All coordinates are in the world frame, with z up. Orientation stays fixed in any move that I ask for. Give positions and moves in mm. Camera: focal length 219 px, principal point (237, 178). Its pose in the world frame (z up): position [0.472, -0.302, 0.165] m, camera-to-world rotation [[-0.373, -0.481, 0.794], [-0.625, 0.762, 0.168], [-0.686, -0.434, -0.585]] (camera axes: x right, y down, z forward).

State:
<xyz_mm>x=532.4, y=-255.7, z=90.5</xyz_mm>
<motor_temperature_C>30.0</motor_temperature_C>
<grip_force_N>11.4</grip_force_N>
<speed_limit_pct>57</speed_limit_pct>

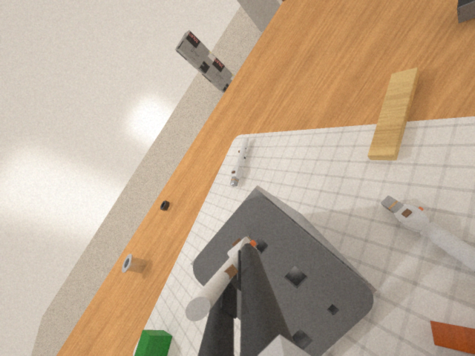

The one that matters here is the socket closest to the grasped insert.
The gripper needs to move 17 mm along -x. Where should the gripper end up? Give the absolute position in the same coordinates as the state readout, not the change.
x=515.4, y=-255.7, z=90.5
